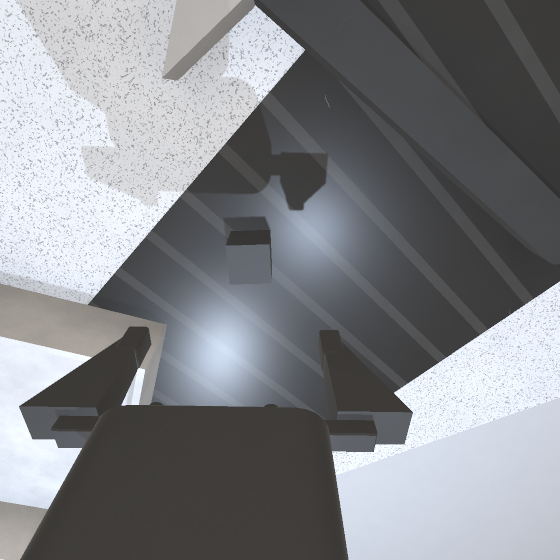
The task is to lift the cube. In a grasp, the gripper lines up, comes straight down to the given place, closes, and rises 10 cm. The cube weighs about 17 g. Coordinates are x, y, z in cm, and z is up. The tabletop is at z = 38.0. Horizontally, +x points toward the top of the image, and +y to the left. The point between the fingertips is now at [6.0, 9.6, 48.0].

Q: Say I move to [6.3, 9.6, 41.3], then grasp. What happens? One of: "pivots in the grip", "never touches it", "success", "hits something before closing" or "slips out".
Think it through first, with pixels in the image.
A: Open fingertips: [183, 266] and [306, 269]
Their height above the table: 3.3 cm
Way in: clear.
Between the pads: nothing. They close 0.6 cm short of it.
Answer: never touches it

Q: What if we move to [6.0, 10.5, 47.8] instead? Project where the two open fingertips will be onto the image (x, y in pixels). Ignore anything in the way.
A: [131, 334] and [298, 337]

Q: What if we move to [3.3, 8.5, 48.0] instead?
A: [182, 382] and [338, 384]

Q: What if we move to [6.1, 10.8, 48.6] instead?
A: [116, 343] and [290, 346]

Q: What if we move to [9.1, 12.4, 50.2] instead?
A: [35, 300] and [248, 304]
